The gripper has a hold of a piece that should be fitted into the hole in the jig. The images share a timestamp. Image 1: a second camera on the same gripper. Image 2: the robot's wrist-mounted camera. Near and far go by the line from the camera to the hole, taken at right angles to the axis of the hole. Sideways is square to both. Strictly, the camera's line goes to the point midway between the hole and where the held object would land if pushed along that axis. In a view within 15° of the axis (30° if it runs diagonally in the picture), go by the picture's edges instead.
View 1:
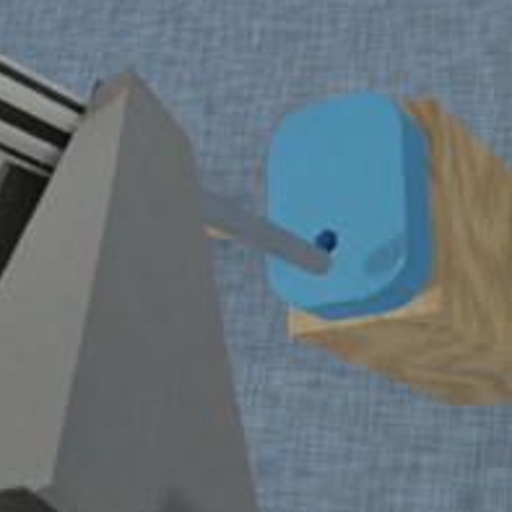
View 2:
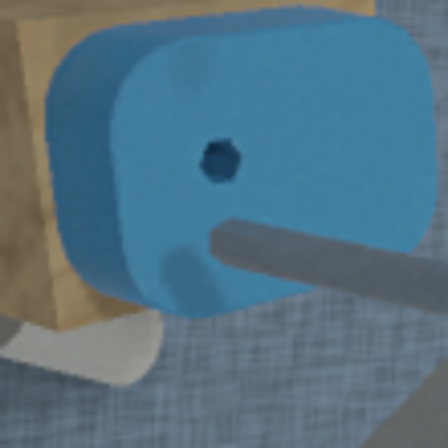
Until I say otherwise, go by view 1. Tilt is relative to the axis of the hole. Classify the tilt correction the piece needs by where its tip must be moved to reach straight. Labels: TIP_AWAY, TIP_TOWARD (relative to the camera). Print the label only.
TIP_AWAY

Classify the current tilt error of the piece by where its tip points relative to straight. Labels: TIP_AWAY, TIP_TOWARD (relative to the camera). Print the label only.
TIP_TOWARD

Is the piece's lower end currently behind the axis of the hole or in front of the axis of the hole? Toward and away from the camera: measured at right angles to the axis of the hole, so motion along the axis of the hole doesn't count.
In front

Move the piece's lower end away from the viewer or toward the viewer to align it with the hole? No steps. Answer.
Away

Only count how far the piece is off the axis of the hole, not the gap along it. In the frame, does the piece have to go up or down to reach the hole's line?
It has to go up in the frame.

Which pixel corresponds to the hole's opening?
[325, 241]

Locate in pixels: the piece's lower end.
[321, 263]

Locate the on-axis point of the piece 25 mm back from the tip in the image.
[256, 231]

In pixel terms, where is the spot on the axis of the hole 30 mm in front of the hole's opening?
[256, 201]

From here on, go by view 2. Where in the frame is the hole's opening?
[222, 161]

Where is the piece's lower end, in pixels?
[226, 241]

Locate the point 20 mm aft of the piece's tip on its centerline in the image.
[337, 265]

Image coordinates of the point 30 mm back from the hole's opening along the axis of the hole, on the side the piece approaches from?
[384, 201]

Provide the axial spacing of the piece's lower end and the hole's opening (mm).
13.2

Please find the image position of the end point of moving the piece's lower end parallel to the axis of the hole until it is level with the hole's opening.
[157, 222]

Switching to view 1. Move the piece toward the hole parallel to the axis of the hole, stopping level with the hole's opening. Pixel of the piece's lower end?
[350, 279]

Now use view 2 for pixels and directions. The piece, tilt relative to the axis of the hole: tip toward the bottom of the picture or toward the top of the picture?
Down
